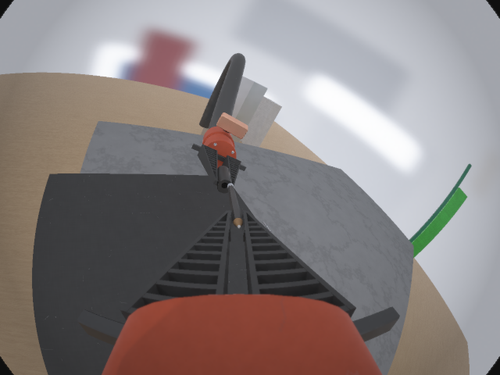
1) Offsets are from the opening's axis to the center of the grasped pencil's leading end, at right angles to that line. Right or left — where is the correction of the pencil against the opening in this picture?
Left
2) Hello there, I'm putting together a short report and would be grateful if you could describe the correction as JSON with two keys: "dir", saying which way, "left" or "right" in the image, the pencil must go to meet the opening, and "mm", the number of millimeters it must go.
{"dir": "left", "mm": 7.0}
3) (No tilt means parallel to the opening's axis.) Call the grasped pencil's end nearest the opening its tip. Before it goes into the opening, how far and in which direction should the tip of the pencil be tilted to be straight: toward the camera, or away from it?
17° toward the camera
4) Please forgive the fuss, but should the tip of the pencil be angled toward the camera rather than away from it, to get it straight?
Yes
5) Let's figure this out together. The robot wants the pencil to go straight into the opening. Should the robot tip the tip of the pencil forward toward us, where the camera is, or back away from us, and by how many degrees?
Forward toward us, 17 degrees.
